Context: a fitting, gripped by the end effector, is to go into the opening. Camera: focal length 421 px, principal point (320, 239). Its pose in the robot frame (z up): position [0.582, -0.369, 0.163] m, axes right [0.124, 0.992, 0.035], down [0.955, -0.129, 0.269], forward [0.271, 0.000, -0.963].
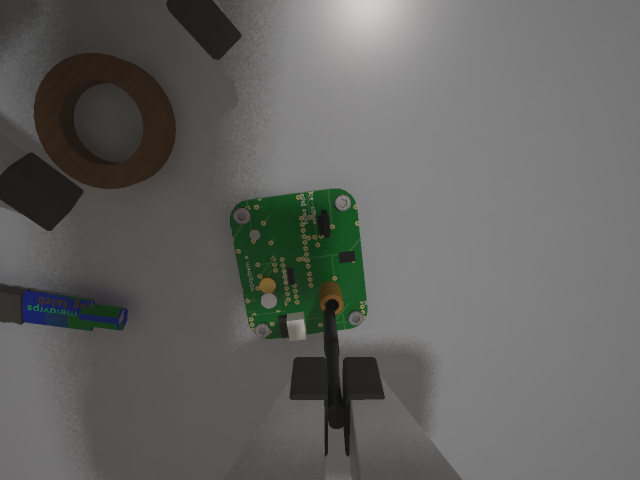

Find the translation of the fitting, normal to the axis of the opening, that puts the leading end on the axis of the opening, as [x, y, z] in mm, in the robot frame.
[-2.8, 1.4, 0.0]
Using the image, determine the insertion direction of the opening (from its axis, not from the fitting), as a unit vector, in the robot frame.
[0.00, 0.00, -1.00]
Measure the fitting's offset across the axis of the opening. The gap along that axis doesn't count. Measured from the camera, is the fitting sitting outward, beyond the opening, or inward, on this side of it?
Outward
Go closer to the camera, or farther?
Closer.
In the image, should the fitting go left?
No
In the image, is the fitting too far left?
Yes
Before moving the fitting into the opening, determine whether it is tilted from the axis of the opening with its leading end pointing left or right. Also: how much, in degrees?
2° right
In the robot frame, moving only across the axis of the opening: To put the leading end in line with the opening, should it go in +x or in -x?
-x
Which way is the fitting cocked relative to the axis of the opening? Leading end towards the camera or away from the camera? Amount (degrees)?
0°
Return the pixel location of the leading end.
(329, 312)
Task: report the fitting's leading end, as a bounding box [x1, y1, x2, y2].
[323, 307, 335, 318]
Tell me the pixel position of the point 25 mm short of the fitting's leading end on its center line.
(331, 346)
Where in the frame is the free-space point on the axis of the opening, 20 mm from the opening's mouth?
(335, 330)
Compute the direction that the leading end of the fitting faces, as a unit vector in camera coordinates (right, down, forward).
[-0.01, -0.27, 0.96]
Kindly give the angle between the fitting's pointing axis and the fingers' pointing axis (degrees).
1
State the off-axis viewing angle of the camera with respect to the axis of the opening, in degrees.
25
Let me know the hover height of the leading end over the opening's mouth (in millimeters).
0
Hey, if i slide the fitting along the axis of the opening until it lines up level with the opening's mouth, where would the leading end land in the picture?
(329, 312)
